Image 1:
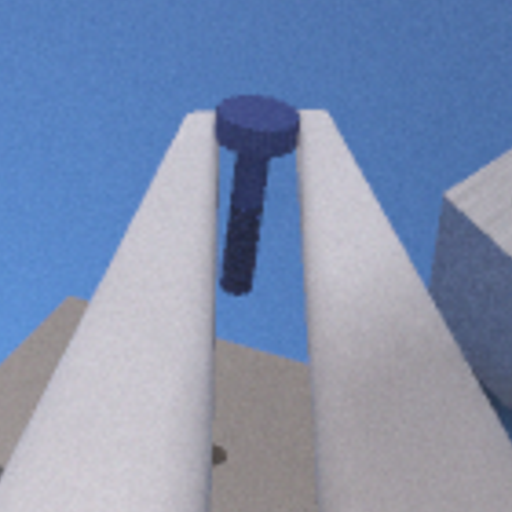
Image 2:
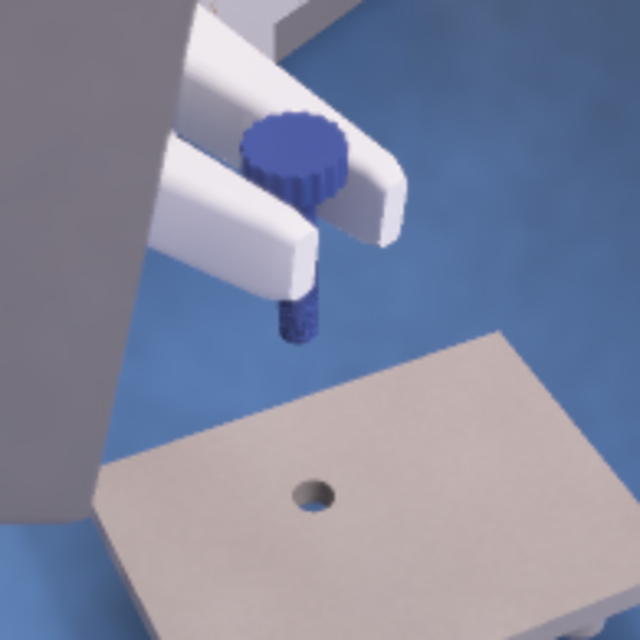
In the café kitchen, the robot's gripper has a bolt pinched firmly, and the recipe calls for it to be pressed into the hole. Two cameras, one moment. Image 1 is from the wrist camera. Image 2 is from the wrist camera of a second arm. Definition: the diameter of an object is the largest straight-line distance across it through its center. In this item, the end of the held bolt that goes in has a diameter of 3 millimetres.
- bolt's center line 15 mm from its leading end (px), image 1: [255, 135]
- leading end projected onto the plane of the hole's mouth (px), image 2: [298, 496]
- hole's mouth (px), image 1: [208, 454]
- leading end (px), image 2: [298, 331]
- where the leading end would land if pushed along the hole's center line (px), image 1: [217, 461]
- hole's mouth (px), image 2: [313, 495]
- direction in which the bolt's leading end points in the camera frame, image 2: [0.02, 0.67, 0.74]
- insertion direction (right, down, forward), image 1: [-0.10, 0.91, 0.41]
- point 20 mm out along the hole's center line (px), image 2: [316, 316]
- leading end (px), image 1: [235, 287]
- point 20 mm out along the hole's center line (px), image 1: [227, 267]
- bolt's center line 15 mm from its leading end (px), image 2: [294, 169]
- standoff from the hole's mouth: 18.6 mm
